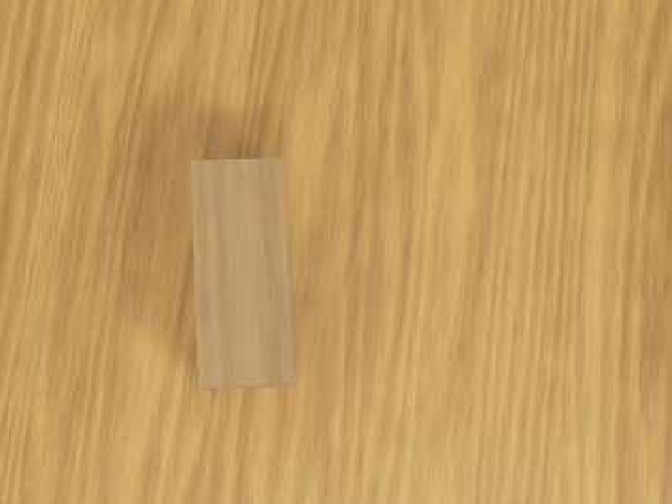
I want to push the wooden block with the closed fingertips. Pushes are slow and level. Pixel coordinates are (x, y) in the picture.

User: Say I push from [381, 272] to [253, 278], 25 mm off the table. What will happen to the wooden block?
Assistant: It slides along with almost no turn.
